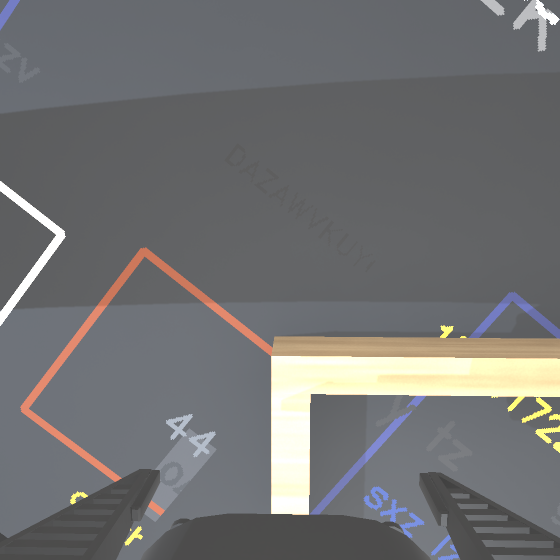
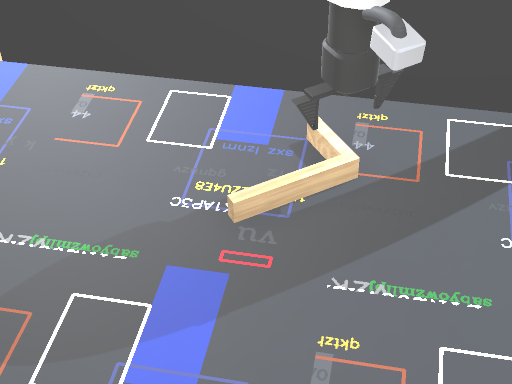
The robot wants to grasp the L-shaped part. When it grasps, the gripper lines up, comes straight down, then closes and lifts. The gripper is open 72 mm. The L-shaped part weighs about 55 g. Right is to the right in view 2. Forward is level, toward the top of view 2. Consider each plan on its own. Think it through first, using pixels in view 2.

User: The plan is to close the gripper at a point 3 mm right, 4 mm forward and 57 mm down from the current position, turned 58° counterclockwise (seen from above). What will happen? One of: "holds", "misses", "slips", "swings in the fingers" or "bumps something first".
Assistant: Open fingertips: (345, 178) and (344, 137)
Their height above the table: 13 mm
Way in: clear.
The fingers overlap it by 15 mm from their tips.
They meet a corner or a slope.
That's too steep for friction to hold.
Answer: slips

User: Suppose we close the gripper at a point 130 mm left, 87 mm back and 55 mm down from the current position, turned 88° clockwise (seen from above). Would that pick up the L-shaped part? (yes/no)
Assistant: Open fingertips: (208, 193) and (240, 234)
Their height above the table: 15 mm
Way in: clear.
Between the pads: nothing. They close 7 mm to the side of it.
Answer: no
